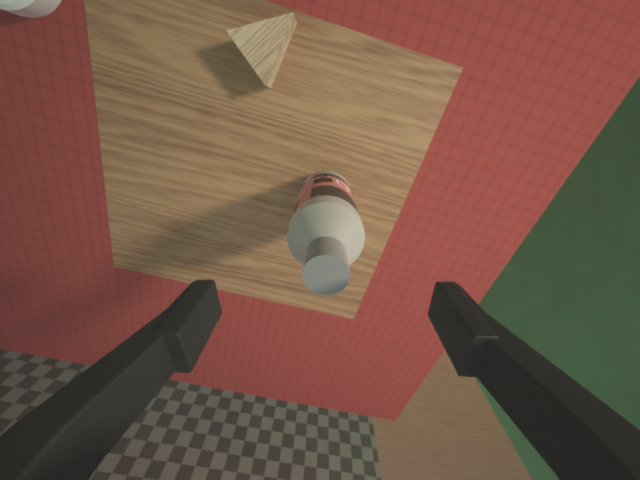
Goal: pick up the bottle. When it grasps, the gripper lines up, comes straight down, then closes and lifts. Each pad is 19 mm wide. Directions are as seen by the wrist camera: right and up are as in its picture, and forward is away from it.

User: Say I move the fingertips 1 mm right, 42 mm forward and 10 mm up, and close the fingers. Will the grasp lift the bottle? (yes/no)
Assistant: yes
